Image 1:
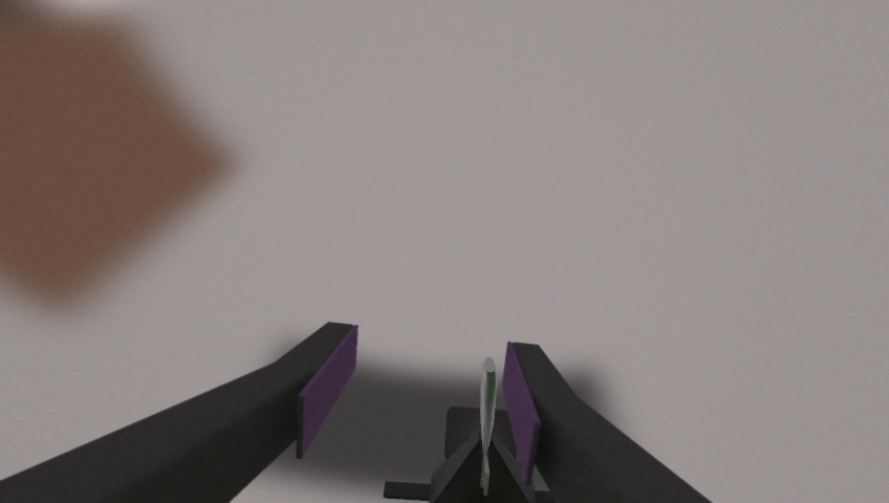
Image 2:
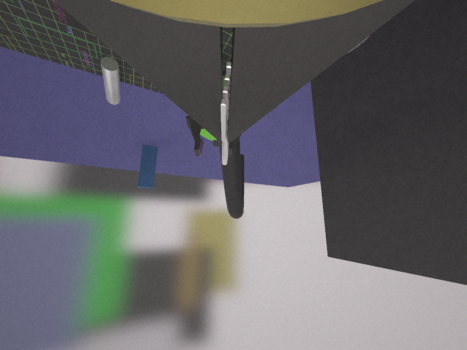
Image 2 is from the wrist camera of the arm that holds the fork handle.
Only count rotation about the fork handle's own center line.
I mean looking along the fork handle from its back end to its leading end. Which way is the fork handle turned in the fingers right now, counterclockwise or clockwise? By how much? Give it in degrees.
Clockwise, 6.5°
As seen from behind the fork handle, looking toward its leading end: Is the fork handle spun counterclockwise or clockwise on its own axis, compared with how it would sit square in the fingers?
Clockwise
